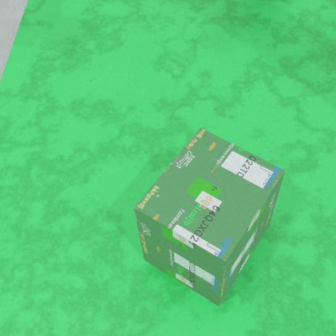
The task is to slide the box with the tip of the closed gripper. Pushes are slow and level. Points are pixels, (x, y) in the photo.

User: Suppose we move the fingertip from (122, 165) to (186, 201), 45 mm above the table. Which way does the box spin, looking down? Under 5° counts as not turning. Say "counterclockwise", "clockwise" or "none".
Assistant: none
